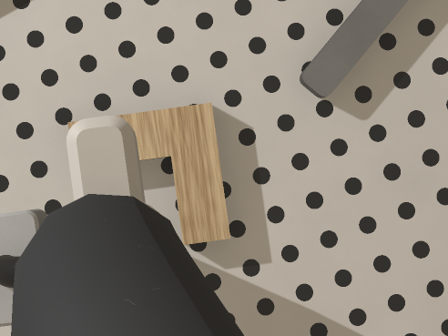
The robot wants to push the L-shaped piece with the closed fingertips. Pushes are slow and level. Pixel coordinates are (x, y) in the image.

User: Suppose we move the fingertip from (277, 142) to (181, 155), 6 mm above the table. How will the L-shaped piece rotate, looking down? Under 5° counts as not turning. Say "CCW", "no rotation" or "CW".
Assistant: no rotation

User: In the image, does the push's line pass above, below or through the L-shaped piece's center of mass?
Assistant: Through it

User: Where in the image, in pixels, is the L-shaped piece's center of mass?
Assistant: (165, 159)
